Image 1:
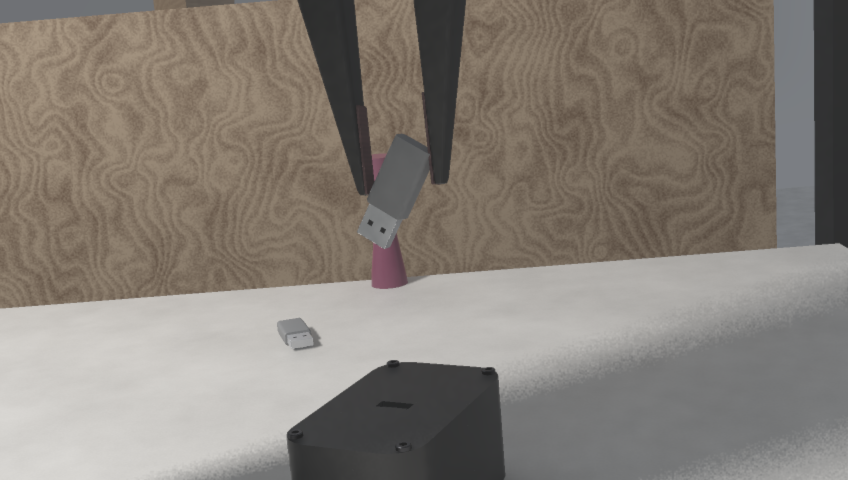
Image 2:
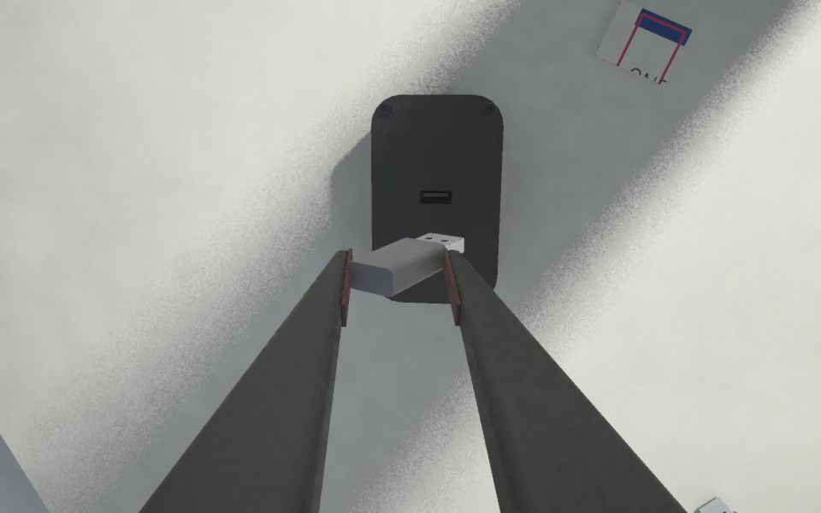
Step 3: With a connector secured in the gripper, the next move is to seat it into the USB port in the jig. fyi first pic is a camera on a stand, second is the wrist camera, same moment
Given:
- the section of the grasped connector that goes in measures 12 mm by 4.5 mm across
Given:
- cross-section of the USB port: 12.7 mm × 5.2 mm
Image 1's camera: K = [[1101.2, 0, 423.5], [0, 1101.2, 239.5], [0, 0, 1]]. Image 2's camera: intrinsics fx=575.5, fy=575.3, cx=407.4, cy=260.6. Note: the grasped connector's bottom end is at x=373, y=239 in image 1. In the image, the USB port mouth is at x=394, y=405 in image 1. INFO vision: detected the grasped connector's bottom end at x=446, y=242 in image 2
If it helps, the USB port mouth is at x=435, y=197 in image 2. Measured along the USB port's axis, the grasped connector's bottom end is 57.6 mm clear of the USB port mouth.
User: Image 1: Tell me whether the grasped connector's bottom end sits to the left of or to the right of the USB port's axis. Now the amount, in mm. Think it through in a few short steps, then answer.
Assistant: Tip at x=373, y=239, USB port at x=394, y=405
Gap along the axis ≈ 57.6 mm
Pushed straight in, it lands at x=387, y=396
Its miss has a component of 6.2 px to the left
Scale that way ≈ 2.83 px/mm
Offset = 6.2 / 2.83 = 2.2 mm
Answer: left, 2.2 mm
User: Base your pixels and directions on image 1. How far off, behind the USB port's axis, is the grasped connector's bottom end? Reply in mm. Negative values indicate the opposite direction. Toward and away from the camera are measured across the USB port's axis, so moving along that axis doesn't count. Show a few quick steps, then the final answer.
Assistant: Tip at x=373, y=239, USB port at x=394, y=405
Gap along the axis ≈ 57.6 mm
Pushed straight in, it lands at x=387, y=396
Its miss has a component of 8.9 px away from the viewer
Scale that way ≈ 1.0 px/mm
Offset = 8.9 / 1.0 = 8.9 mm
Answer: 8.9
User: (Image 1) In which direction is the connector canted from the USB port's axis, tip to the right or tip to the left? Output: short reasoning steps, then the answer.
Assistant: Tip at x=373, y=239
30 mm back along its center line: x=407, y=163
If it were straight, that would be at x=365, y=154
The difference has a component of 41.2 px to the right
At about 2.95 px/mm, that's 41.2 / 2.95 = 14.0 mm
Its back end leans asin(14.0 / 30) = 28° that way, so its tip points to the left
Answer: left
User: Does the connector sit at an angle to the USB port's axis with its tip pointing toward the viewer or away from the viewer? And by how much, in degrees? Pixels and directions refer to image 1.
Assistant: away, 10°
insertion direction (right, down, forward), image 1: [0.08, 0.97, 0.21]
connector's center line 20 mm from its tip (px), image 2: x=409, y=260
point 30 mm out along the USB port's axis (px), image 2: x=431, y=207
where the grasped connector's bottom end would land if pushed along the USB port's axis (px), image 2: x=451, y=214
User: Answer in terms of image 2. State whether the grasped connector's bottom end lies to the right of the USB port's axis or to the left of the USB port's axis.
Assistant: right
